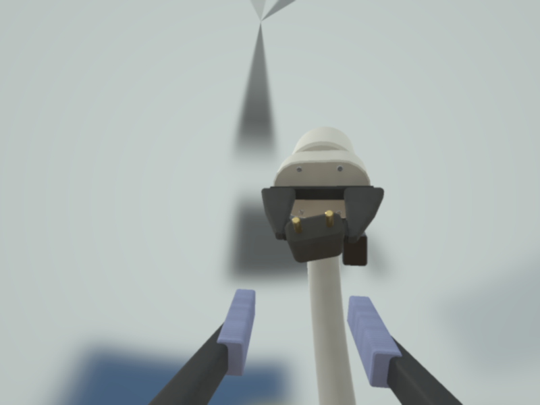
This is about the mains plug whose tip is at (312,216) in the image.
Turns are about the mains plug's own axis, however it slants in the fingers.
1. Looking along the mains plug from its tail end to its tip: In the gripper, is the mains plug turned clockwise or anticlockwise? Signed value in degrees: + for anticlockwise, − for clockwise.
-14
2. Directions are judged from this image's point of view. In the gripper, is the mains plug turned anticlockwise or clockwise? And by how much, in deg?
14 degrees anticlockwise
